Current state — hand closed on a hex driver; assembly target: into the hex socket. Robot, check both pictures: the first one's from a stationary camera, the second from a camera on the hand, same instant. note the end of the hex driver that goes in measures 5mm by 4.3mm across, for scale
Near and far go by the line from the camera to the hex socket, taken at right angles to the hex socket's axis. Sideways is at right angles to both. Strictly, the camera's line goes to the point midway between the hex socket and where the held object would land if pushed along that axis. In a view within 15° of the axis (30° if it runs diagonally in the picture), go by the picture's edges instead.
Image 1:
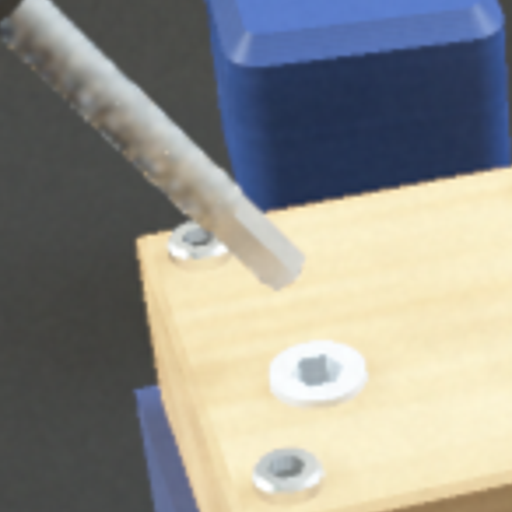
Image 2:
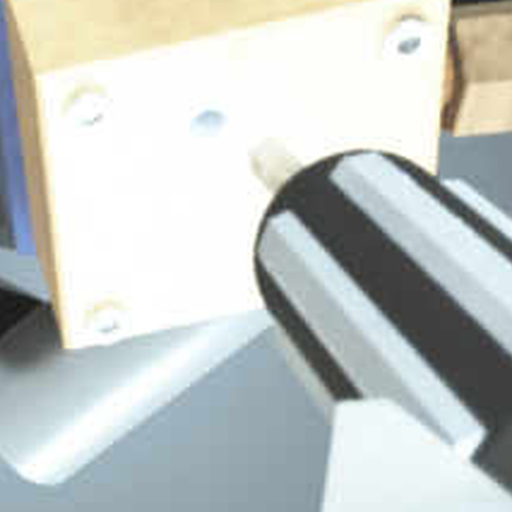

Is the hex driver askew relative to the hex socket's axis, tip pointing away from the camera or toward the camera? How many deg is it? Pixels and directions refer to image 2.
away, 32°
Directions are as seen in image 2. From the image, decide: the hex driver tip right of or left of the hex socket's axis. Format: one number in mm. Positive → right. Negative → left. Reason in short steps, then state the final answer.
Tip at (266, 157), hex socket at (207, 124)
Gap along the axis ≈ 8.3 mm
Pushed straight in, it lands at (247, 108)
Its miss has a component of 42.2 px right
Scale that way ≈ 8.74 px/mm
Offset = 42.2 / 8.74 = 4.8 mm
Answer: 4.8
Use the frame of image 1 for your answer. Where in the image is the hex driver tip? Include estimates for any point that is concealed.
(286, 271)
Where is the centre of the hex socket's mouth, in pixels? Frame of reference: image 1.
(317, 370)
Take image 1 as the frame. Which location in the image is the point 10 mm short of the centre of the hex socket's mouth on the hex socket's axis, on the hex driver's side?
(307, 283)
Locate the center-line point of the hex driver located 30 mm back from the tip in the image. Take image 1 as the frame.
(75, 68)
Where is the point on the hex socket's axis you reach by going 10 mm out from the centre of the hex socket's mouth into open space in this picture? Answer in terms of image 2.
(230, 182)
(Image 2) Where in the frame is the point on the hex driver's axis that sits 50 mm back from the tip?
(370, 266)
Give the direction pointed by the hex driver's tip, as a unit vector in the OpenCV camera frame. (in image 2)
[-0.03, -0.35, 0.94]
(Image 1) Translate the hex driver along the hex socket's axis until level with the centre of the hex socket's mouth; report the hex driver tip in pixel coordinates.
(294, 343)
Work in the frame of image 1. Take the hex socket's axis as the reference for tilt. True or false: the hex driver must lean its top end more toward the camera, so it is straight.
False
